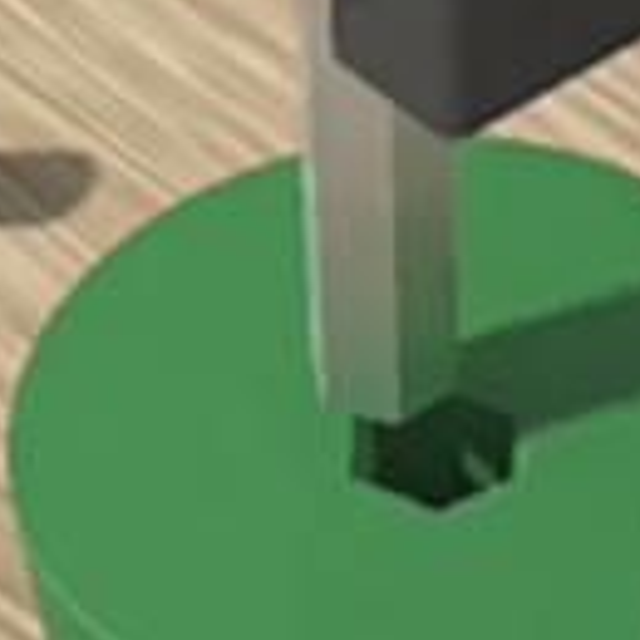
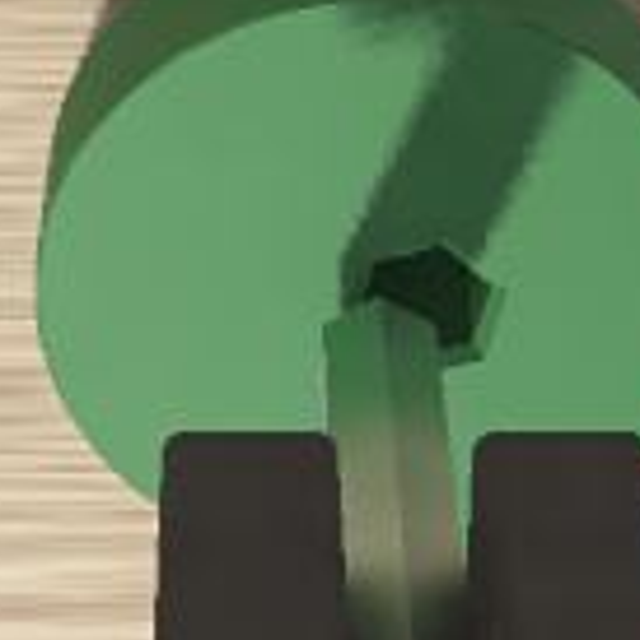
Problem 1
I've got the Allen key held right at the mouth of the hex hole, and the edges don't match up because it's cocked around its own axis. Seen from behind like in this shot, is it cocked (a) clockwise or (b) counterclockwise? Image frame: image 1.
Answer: b
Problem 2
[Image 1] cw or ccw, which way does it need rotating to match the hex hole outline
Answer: cw
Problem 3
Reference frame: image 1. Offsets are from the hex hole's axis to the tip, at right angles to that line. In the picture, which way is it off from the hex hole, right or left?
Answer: left
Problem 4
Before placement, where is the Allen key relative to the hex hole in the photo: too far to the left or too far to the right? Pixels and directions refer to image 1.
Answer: It's too far to the left.
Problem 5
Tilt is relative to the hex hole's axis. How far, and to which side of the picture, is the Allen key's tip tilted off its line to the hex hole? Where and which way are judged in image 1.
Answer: 4° to the left
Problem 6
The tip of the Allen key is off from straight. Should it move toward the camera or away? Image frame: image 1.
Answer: away
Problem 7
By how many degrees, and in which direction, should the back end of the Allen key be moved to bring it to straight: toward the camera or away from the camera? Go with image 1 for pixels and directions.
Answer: 2°, toward the camera
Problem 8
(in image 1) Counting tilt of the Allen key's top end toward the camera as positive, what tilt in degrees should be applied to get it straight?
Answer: 2°
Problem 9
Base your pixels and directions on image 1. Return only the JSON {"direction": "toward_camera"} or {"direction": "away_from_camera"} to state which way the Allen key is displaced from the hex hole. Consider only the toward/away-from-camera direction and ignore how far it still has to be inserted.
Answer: {"direction": "away_from_camera"}
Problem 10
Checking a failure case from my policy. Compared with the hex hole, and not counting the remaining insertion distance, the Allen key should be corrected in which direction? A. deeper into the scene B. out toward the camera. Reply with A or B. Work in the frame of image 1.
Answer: B
